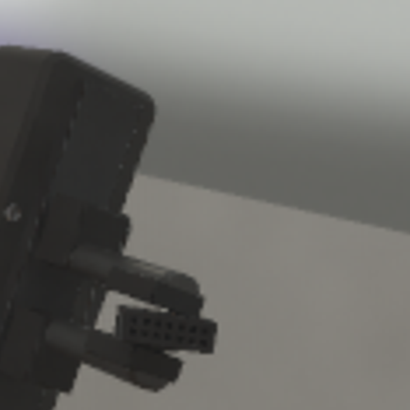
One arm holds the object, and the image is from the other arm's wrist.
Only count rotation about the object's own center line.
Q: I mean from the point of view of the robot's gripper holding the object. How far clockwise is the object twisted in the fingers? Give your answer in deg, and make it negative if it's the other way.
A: 10.5
